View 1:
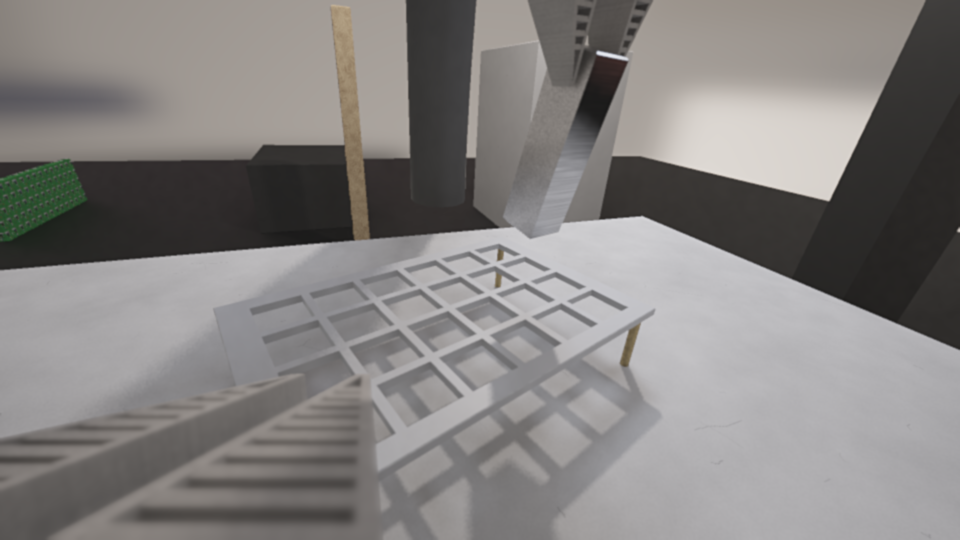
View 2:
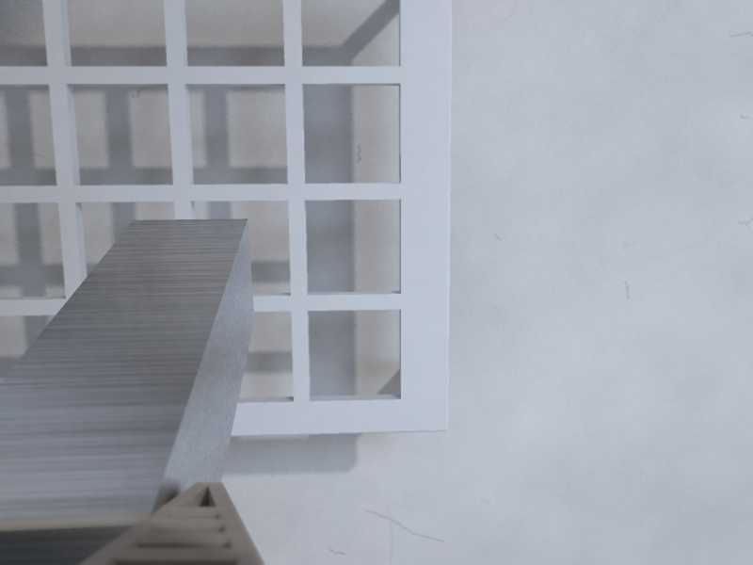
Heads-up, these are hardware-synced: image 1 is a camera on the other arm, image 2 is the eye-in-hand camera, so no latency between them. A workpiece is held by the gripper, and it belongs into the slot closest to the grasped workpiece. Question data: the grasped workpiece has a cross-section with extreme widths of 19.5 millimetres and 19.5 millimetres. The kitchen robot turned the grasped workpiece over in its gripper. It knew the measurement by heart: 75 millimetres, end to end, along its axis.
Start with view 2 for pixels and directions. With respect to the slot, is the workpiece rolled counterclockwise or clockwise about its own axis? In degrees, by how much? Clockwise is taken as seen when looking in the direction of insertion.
0.0 deg
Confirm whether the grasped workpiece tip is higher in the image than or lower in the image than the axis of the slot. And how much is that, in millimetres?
0.3 mm higher
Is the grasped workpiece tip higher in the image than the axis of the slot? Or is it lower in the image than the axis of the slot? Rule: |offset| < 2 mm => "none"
none
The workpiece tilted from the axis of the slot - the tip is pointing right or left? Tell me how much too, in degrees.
1.2 deg left
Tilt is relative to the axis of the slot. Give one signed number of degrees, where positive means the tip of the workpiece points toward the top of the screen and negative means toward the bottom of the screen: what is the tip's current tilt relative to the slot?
14.1
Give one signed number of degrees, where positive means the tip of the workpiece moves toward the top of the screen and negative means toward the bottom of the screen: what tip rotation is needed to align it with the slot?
-14.1
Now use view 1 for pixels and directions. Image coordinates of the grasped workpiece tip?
(530, 225)
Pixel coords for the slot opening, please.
(525, 296)
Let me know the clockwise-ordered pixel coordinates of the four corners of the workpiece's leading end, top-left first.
(504, 219), (530, 214), (556, 232), (529, 239)
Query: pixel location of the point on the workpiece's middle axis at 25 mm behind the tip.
(547, 177)
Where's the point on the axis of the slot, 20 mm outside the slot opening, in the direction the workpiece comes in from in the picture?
(529, 262)
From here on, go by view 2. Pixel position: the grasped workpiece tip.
(196, 270)
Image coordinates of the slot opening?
(241, 249)
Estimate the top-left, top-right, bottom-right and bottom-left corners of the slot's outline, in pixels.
(190, 201), (288, 200), (290, 295), (195, 297)
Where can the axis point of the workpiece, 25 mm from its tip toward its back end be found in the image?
(168, 334)
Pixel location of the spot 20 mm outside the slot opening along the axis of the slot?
(227, 259)
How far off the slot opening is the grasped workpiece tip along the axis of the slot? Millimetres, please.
39.8 mm
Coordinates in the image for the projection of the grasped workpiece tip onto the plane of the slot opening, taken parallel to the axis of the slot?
(231, 247)
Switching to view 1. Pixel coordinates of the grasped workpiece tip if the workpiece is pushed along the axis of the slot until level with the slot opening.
(521, 297)
